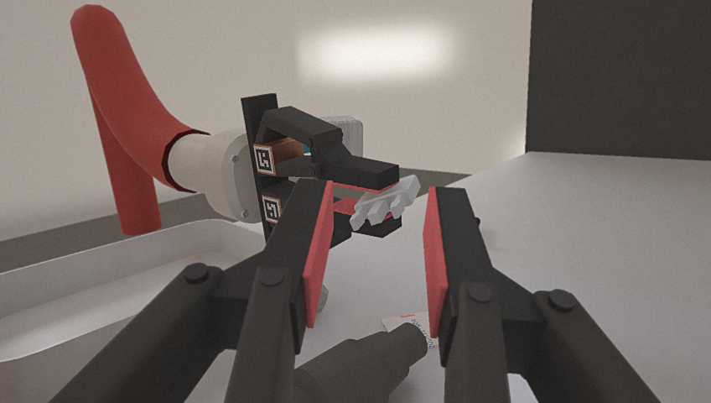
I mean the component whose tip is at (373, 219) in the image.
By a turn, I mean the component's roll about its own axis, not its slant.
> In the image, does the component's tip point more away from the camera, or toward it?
toward
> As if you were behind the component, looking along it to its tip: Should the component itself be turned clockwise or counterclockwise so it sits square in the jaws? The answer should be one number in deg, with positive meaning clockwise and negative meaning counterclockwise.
-19.0
